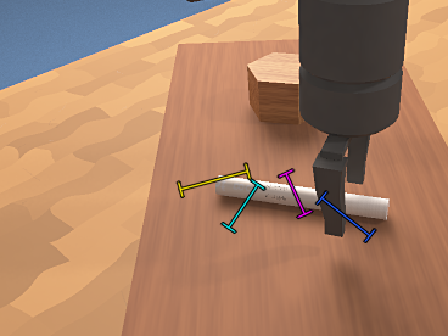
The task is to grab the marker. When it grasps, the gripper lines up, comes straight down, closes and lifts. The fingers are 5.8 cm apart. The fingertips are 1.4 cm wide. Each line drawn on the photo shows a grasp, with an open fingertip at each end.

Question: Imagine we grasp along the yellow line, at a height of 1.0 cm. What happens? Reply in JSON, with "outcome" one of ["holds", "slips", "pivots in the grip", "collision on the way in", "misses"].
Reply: {"outcome": "slips"}
